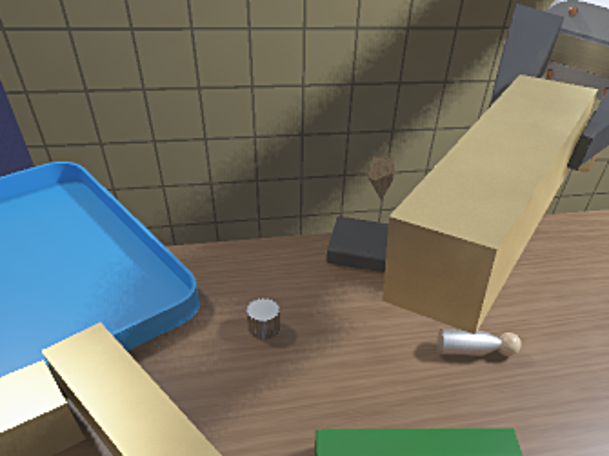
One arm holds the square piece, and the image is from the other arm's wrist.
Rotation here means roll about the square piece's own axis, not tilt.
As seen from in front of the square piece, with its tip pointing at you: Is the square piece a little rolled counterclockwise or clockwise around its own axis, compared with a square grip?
Counterclockwise
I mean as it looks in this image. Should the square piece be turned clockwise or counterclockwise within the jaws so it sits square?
Clockwise
